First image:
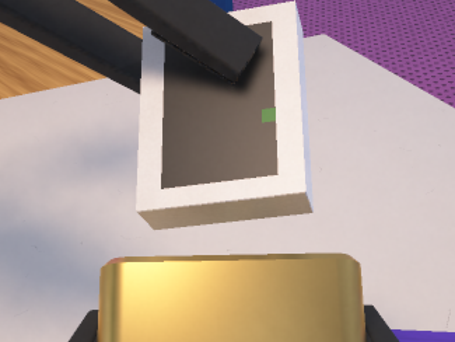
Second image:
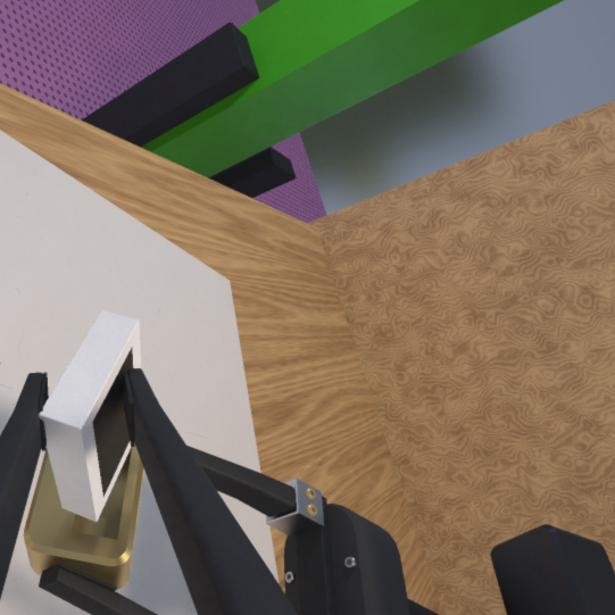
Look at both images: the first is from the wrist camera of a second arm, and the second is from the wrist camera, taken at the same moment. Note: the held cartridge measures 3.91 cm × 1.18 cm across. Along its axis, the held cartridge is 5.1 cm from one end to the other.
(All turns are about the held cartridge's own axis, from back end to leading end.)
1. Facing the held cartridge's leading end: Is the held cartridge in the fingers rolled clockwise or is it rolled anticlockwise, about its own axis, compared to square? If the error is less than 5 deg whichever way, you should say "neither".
anticlockwise

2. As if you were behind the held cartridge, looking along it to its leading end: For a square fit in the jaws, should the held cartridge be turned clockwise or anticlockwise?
anticlockwise
